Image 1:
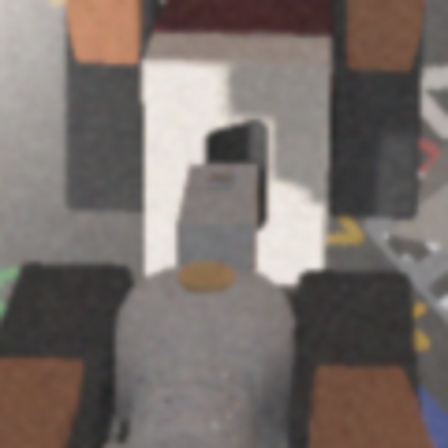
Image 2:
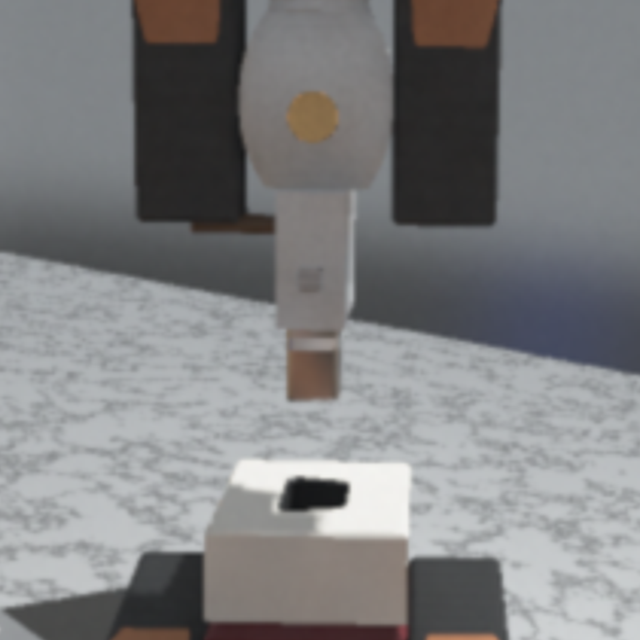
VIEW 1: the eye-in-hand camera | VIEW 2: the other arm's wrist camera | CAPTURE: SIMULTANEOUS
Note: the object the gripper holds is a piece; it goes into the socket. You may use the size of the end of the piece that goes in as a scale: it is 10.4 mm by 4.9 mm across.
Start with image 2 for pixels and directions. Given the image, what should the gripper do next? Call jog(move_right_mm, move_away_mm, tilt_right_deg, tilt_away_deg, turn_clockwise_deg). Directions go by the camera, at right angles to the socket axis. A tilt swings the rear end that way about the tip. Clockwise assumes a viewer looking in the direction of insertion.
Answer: jog(0.0, -0.1, 0, 0, 0)
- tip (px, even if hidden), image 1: (228, 220)
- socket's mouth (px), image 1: (235, 175)
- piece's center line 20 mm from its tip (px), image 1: (211, 325)
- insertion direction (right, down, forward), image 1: [0.02, -0.29, 0.96]
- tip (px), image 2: (316, 391)
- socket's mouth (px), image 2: (315, 493)
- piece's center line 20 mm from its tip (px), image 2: (318, 178)
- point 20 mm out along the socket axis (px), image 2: (317, 286)
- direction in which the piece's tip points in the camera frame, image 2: [-0.02, 0.98, 0.17]
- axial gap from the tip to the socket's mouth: 10.0 mm
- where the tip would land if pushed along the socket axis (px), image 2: (315, 493)
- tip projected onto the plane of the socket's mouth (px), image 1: (235, 176)

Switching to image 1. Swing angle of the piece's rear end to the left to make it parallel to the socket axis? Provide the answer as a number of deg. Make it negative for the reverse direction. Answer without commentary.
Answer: 0
